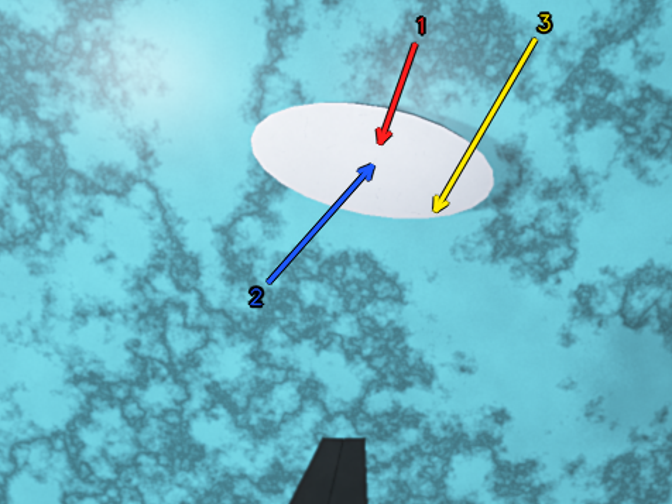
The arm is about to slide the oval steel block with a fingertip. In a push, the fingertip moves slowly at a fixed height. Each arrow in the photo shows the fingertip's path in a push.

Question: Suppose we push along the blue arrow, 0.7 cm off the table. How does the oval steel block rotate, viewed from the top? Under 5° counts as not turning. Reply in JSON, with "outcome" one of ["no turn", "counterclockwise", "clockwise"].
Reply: {"outcome": "no turn"}
